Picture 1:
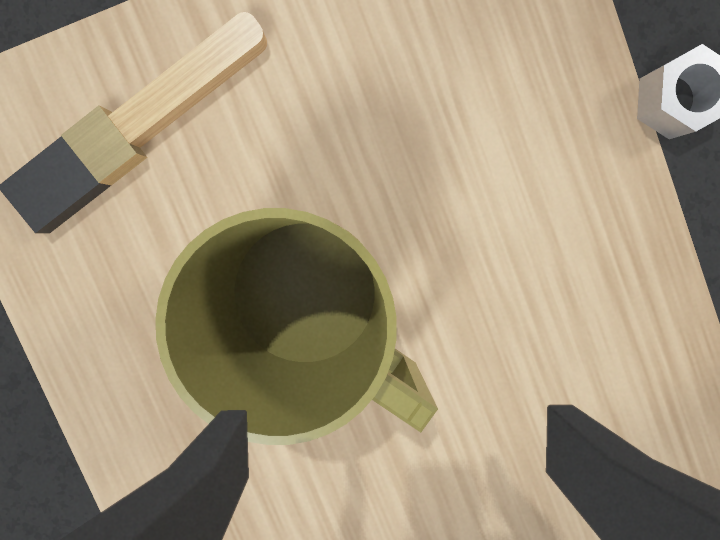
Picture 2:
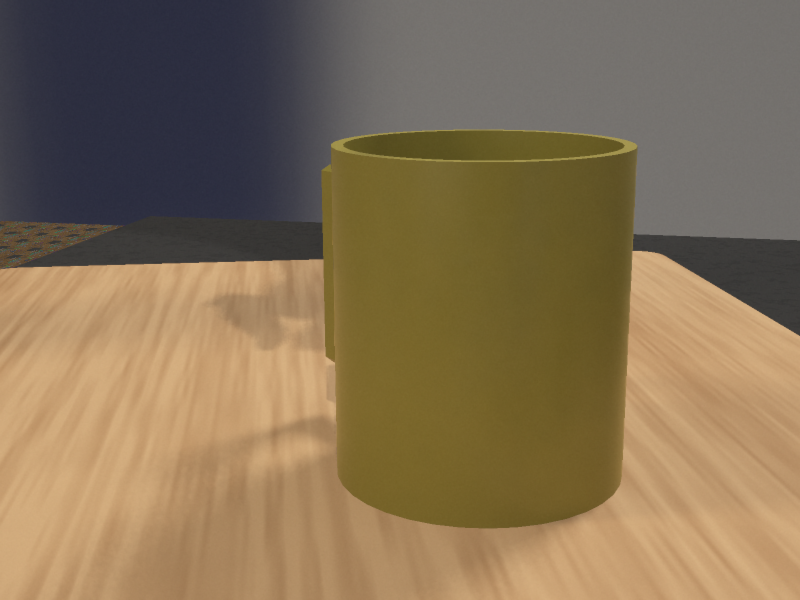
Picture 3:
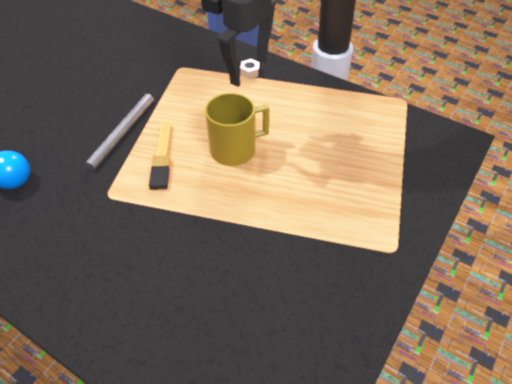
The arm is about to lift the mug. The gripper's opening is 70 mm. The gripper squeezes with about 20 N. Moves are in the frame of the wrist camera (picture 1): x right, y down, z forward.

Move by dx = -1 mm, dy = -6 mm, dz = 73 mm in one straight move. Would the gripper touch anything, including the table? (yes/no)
no
